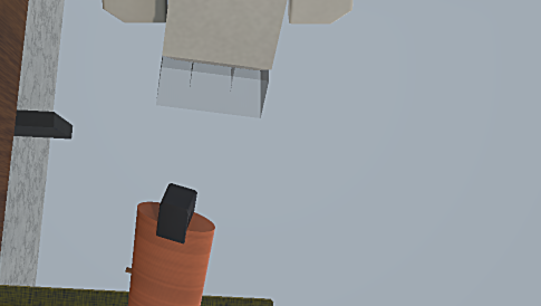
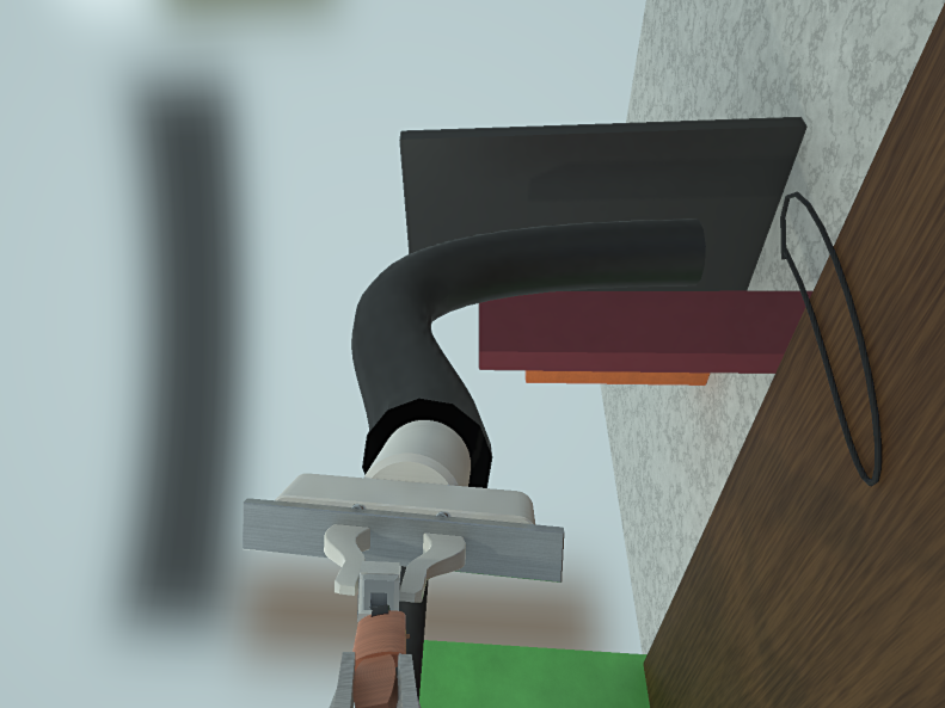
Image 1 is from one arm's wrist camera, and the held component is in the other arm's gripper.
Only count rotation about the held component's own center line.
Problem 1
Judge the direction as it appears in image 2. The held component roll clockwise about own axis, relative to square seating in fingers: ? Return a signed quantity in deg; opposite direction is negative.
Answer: -13

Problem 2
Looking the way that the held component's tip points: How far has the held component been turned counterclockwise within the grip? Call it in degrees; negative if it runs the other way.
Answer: 13

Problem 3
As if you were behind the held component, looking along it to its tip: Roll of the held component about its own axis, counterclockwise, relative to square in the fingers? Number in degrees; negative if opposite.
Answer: 13

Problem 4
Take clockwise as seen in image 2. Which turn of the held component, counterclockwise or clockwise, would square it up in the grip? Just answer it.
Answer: clockwise

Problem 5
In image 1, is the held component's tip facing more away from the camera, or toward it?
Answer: toward
